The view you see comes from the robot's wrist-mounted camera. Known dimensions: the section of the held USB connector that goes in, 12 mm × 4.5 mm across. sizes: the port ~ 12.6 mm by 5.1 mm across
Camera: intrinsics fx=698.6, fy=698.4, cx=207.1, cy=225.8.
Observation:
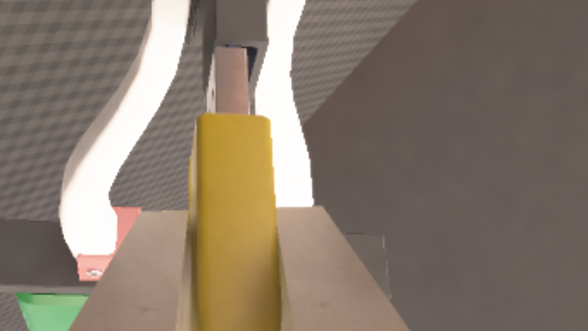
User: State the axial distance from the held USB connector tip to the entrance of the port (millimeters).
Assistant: 1 mm
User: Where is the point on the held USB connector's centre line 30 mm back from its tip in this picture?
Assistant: (231, 264)
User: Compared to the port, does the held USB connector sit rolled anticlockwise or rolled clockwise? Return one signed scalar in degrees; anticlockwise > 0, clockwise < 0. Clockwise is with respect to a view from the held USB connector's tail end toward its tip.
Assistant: 1
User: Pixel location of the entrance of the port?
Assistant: (234, 74)
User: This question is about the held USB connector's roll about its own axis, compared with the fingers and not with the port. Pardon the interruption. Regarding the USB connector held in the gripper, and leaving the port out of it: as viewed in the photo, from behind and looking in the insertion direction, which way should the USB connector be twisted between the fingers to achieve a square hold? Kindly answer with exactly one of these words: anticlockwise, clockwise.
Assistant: anticlockwise
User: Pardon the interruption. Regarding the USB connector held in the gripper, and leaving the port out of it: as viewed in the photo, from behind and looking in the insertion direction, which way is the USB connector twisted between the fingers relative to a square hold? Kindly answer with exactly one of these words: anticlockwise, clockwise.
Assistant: clockwise
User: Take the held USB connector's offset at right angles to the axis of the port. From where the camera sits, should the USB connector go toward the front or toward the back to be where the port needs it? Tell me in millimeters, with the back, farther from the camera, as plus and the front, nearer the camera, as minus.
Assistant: +1 mm
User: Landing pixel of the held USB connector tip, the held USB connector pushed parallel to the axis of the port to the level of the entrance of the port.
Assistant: (225, 68)
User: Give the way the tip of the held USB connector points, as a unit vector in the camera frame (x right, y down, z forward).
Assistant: [-0.01, -0.90, 0.43]
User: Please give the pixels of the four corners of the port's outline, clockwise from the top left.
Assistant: (223, 44), (258, 47), (244, 100), (211, 98)
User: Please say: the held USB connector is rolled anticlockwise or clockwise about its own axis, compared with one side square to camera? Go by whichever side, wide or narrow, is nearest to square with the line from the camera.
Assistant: clockwise
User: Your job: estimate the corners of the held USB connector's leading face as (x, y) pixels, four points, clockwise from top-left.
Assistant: (214, 45), (247, 46), (235, 98), (206, 97)
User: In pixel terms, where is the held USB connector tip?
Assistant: (225, 73)
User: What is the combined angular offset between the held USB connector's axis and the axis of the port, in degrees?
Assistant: 0°
